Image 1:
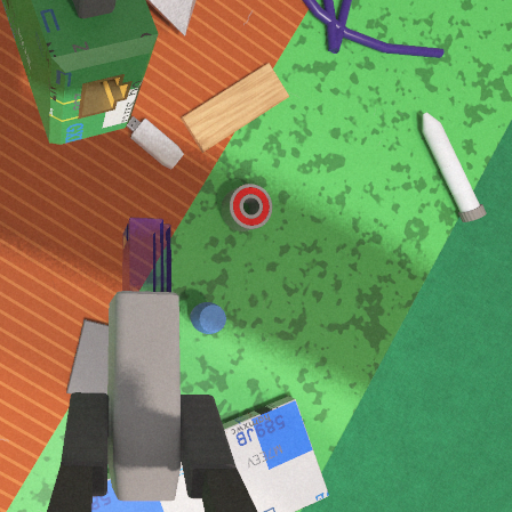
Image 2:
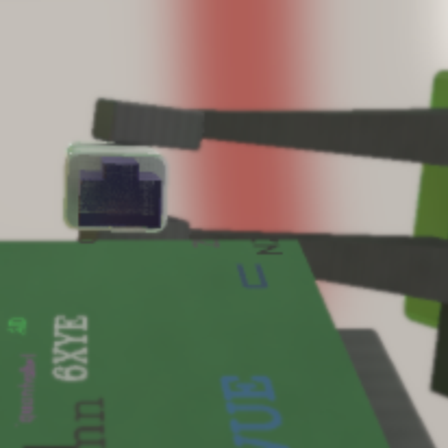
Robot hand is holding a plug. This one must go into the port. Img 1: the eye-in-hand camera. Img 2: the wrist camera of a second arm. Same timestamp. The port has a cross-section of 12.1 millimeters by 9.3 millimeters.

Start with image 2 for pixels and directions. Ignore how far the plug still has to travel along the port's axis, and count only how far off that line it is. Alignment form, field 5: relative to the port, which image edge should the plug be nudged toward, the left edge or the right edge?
Right edge
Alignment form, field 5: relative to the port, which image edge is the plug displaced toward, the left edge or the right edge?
Left edge
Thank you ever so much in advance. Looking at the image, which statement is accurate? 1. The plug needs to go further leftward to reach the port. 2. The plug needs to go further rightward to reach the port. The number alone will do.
2
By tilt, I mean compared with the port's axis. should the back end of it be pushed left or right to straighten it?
right
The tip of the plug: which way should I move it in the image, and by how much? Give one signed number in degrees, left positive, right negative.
2.5°
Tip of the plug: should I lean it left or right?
Left.
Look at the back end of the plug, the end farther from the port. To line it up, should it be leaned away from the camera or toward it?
Toward it
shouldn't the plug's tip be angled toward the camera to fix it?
no
